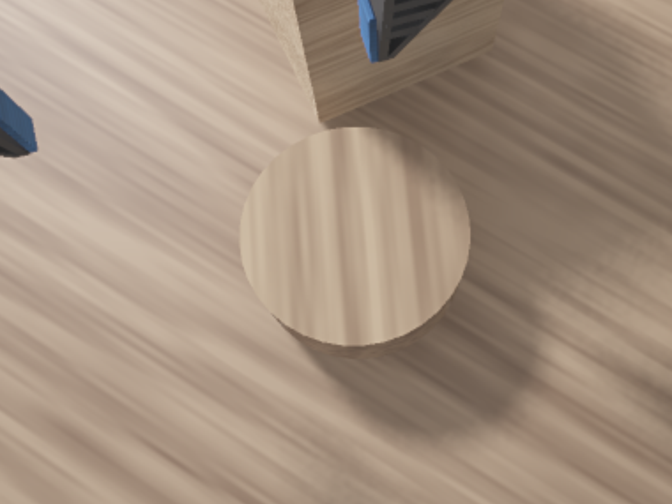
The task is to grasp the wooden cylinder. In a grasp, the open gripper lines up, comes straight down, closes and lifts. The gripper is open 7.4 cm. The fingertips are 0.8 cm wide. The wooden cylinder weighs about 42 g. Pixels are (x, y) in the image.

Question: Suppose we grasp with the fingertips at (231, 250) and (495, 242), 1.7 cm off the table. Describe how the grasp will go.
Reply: It's held firmly, and lifts cleanly.
